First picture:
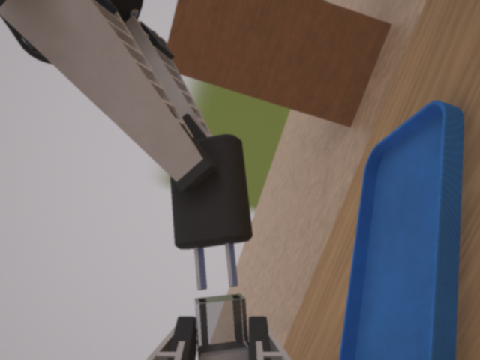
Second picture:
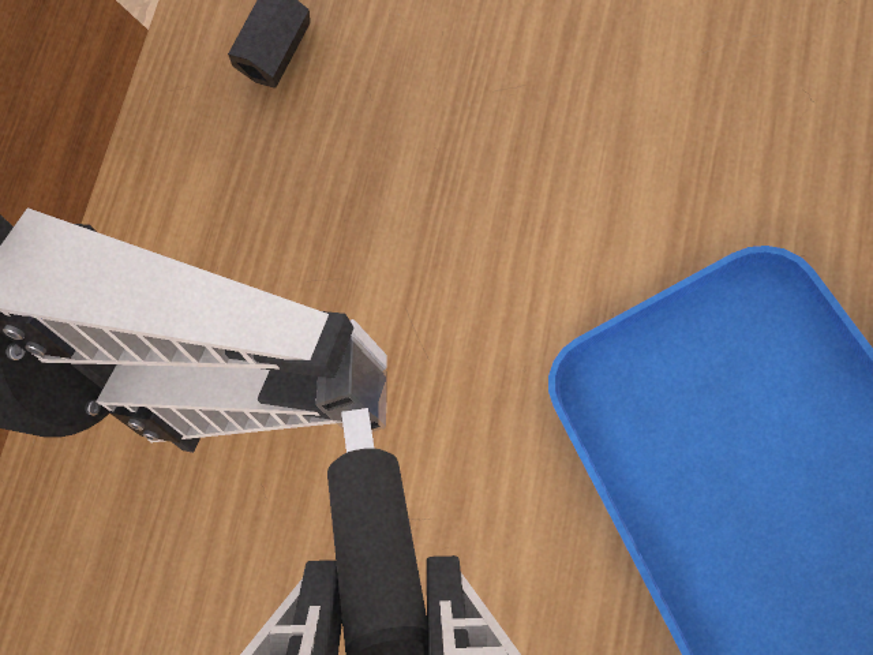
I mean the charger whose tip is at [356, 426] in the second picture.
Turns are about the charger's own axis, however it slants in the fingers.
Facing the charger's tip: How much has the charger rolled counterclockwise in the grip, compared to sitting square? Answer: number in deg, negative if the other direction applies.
0
